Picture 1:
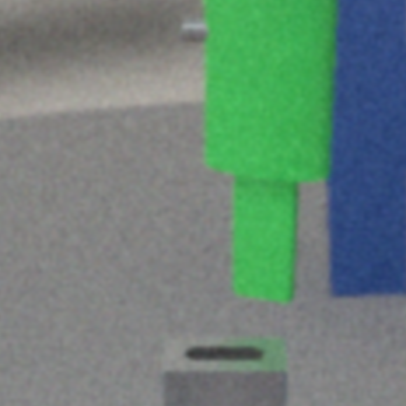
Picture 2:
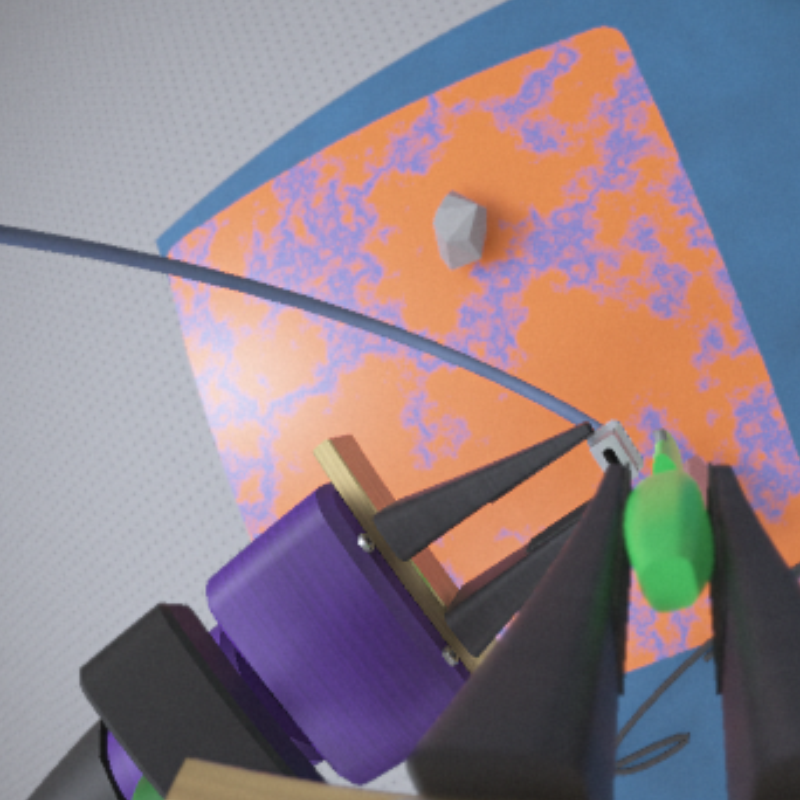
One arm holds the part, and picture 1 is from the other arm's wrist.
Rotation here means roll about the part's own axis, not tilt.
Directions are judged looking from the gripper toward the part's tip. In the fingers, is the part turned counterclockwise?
Yes
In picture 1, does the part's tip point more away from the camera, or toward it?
Away
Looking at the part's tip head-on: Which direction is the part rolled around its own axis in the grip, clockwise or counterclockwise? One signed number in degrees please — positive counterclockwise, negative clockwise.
-14.0
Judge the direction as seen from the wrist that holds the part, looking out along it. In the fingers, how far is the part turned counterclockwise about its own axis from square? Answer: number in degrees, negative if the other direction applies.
+14.0
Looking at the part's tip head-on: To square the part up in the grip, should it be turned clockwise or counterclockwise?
Counterclockwise
